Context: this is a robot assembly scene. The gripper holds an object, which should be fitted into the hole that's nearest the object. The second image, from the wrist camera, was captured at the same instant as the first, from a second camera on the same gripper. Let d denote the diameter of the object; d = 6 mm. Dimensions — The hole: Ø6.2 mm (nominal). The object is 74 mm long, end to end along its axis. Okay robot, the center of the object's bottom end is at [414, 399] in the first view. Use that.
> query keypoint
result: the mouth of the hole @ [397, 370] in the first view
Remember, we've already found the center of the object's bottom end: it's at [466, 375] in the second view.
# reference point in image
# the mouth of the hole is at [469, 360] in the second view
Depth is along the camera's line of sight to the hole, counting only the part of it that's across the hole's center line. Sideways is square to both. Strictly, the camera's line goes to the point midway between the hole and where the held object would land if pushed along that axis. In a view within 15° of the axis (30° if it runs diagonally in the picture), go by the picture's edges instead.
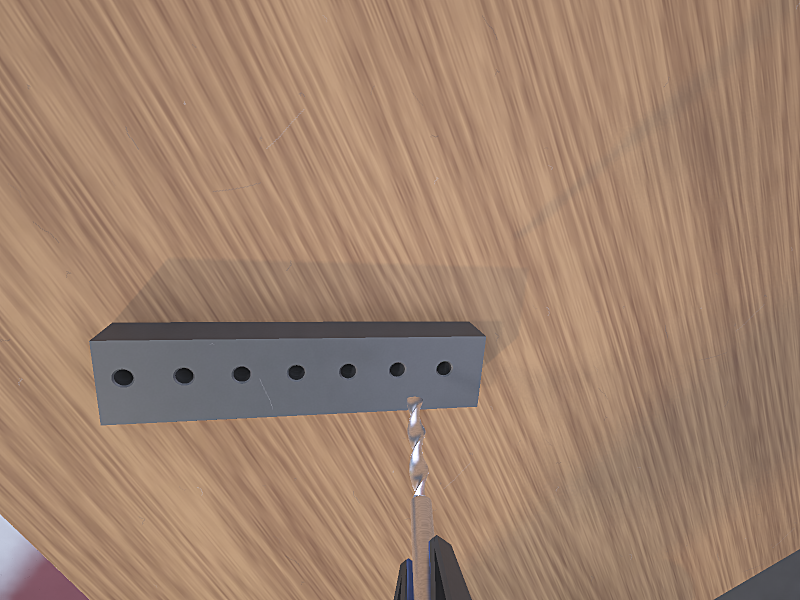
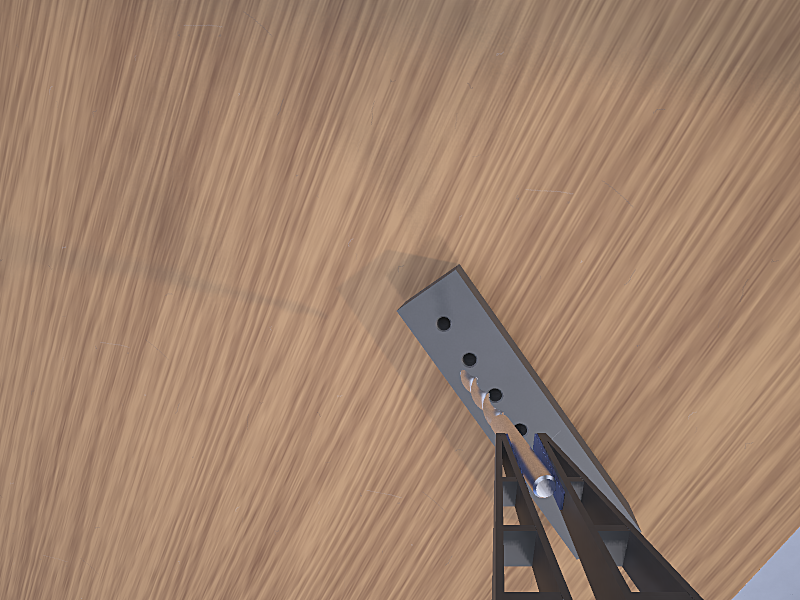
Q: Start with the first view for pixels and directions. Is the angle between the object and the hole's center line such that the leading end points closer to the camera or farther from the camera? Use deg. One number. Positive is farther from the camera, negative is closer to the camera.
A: -9
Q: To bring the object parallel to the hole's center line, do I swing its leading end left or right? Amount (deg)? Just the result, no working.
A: left, 16°
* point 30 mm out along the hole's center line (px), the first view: [415, 406]
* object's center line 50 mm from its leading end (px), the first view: [422, 531]
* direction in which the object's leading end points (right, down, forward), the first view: [-0.02, -0.52, 0.86]
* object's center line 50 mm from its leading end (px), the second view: [510, 437]
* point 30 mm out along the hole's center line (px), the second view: [464, 385]
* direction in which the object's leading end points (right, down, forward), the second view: [-0.11, -0.21, 0.97]
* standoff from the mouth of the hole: 23.3 mm
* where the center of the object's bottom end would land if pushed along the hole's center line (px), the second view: [469, 356]
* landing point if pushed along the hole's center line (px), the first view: [400, 372]
